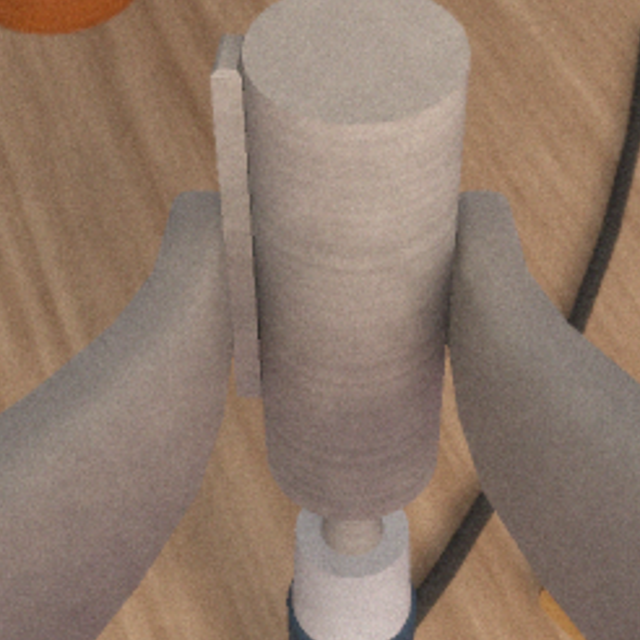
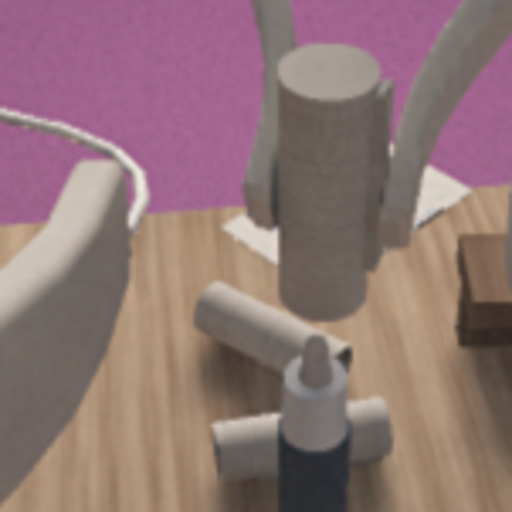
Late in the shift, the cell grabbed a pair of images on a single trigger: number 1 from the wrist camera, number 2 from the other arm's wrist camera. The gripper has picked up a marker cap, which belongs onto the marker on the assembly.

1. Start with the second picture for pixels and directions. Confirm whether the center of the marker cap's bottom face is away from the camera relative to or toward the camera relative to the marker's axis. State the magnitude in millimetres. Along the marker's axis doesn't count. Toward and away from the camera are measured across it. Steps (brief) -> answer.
The second picture: leading end at (322, 292), marker at (316, 341)
The first picture: leading end at (352, 450), marker at (352, 477)
Let g be the gap along the axis, d the offset away from the second picture's camera, and s the offset to the right in the second picture
s ≈ 0.9 mm
In the second picture it looks 10.0 mm out along the axis: 0.7 g + 0.72 d = 10.0
In the first picture it looks 2.8 mm out along the axis: 0.58 g - 0.8 d - 0.17 s = 2.8
Solving: g = 10.4 mm, d = 3.8 mm
Answer: away, 3.8 mm
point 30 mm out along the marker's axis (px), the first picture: (354, 297)
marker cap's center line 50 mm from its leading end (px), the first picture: (355, 79)
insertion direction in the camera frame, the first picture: [0.00, 0.68, 0.73]
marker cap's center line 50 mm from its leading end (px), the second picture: (328, 85)
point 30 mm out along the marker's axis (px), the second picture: (319, 230)
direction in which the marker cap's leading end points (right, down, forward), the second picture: [-0.02, 0.76, 0.65]
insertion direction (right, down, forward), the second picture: [-0.02, 0.76, 0.65]
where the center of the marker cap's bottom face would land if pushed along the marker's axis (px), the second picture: (321, 328)
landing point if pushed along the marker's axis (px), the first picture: (351, 506)
